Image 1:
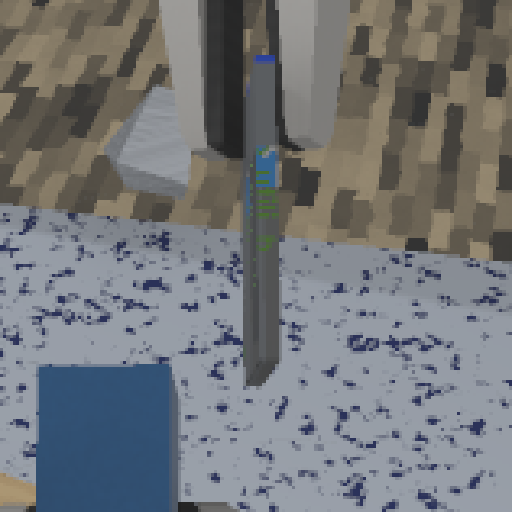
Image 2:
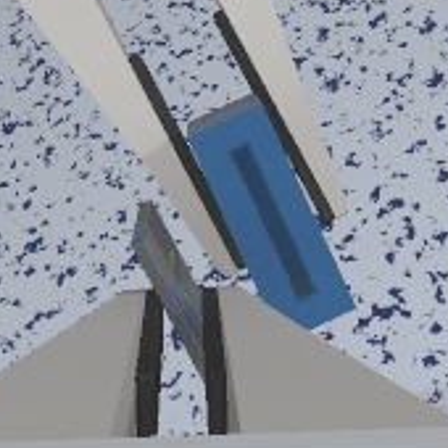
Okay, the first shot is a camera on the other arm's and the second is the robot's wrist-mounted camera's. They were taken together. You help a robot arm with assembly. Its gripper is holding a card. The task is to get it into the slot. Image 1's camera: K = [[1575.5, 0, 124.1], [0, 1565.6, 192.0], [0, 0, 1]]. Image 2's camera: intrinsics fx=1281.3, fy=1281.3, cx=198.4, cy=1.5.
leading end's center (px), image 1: (261, 375)
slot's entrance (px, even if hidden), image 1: (115, 384)
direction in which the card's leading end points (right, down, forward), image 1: [0.00, 0.97, -0.23]
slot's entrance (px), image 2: (272, 223)
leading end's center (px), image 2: (182, 271)
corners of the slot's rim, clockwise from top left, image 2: (230, 153), (246, 146), (314, 292), (297, 300)
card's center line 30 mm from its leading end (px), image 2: (181, 320)
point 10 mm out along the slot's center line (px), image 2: (276, 235)
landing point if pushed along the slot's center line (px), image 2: (182, 270)
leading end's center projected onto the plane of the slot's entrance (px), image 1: (261, 384)

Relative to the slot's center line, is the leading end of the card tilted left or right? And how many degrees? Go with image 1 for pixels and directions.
0.0 degrees

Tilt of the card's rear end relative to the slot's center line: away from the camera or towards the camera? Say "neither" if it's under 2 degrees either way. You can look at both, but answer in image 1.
neither

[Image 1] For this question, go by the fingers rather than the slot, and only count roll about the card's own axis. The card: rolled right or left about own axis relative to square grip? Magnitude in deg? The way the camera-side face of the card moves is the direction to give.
right, 26.0 degrees

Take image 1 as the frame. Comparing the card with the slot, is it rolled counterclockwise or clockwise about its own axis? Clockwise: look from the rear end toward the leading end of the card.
counterclockwise

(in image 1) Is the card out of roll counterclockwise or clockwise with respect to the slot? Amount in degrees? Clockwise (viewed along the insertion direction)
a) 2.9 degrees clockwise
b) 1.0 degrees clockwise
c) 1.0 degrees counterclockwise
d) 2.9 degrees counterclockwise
d

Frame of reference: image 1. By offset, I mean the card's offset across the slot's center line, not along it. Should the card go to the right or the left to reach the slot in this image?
The left

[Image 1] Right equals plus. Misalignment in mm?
15.5 mm

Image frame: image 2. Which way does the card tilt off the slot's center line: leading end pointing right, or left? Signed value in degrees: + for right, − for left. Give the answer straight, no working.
0.0
